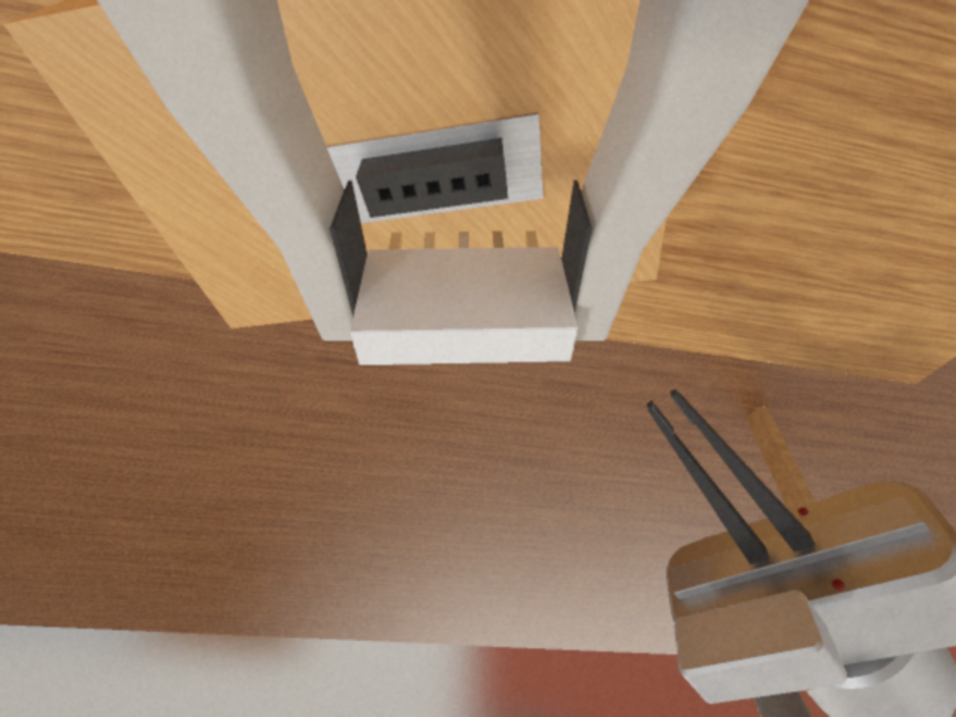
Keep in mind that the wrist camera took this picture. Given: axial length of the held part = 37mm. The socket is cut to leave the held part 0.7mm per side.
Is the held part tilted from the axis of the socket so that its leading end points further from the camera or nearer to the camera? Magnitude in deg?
0 degrees
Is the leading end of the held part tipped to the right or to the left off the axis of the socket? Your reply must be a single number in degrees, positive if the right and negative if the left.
-1
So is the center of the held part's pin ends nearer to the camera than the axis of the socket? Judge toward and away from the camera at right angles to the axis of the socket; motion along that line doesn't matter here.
yes
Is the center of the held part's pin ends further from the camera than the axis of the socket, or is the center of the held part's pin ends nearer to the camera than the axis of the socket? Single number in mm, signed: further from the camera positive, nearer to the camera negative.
-12.1
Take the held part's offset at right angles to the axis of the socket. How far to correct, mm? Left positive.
9.4 mm
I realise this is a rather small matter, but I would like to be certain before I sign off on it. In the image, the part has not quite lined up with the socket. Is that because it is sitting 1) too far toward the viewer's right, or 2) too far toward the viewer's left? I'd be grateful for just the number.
1
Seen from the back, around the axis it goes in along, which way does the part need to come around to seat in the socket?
Counterclockwise
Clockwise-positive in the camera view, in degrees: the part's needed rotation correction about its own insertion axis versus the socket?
-9°
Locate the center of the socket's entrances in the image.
x=433, y=188
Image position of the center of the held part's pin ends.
x=463, y=235
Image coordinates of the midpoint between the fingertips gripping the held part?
x=464, y=313
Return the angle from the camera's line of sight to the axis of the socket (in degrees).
28
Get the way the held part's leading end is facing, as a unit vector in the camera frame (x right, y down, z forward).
[-0.03, -0.74, 0.67]
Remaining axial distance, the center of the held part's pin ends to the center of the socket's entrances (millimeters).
43.1 mm
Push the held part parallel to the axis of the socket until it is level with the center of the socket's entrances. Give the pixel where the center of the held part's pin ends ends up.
x=466, y=154
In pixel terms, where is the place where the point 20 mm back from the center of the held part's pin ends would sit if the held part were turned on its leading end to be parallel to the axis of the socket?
x=461, y=289
